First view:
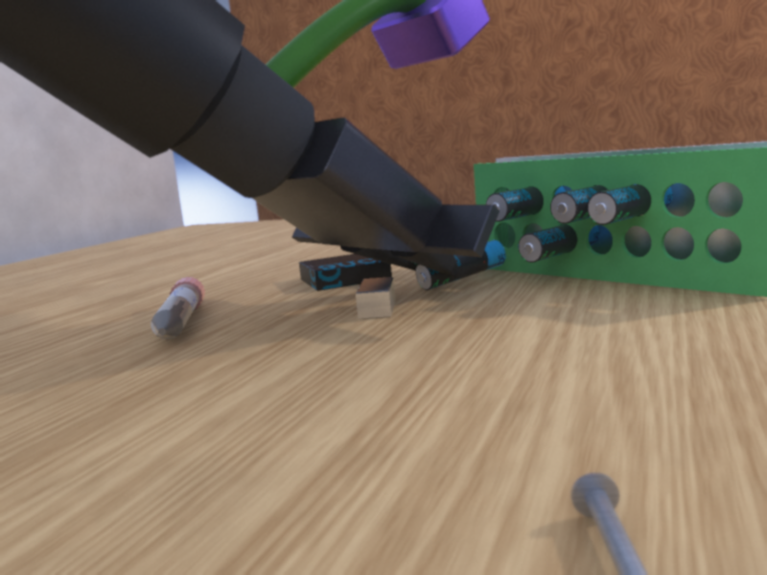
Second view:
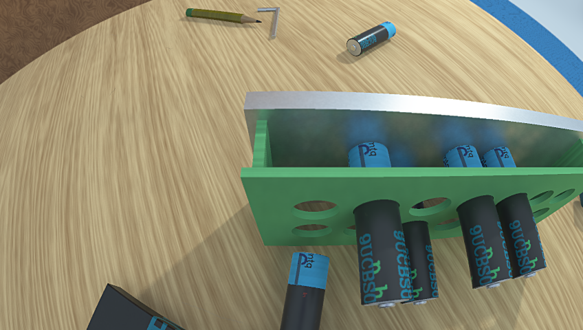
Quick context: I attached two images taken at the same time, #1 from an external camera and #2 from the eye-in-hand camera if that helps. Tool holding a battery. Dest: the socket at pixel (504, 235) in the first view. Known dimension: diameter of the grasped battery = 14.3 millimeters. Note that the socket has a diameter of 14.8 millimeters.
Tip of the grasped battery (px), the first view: x=497, y=252
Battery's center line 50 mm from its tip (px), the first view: x=423, y=277
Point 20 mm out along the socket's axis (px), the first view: x=480, y=241
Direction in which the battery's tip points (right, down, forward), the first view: [0.83, -0.28, 0.49]
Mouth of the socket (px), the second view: x=311, y=231
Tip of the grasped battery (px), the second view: x=311, y=255
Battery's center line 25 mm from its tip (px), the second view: x=301, y=319
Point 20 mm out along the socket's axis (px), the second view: x=313, y=285
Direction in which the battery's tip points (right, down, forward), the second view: [0.16, -0.88, 0.45]
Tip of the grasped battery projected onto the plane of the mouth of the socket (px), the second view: x=310, y=237
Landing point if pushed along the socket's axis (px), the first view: x=505, y=250

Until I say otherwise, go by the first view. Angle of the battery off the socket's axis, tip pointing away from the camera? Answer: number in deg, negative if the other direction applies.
-10

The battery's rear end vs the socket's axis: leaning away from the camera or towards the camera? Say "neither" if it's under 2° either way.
Away

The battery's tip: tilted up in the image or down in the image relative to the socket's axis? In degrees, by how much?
Up, 3°

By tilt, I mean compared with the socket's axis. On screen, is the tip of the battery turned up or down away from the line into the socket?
up

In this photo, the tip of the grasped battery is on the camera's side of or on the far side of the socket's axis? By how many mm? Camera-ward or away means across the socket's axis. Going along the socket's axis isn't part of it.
Far side, 2 mm

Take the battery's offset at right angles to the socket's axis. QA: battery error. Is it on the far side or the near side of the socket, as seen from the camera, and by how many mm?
Far side, 2 mm

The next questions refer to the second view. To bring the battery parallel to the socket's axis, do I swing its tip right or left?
Left

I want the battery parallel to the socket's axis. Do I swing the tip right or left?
Left

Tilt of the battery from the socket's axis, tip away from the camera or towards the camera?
Towards

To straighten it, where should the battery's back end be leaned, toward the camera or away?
It should be leaned toward the camera.
